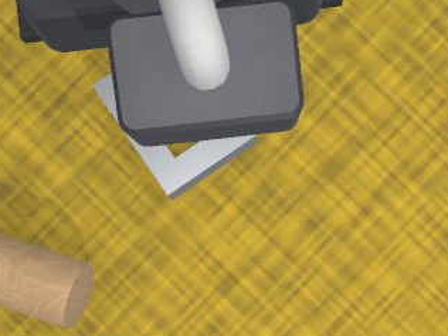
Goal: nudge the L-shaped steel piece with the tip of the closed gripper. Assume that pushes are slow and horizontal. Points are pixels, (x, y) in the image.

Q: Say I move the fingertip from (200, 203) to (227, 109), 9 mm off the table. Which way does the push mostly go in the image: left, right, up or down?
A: up

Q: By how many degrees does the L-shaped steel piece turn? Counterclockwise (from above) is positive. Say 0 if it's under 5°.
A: 31
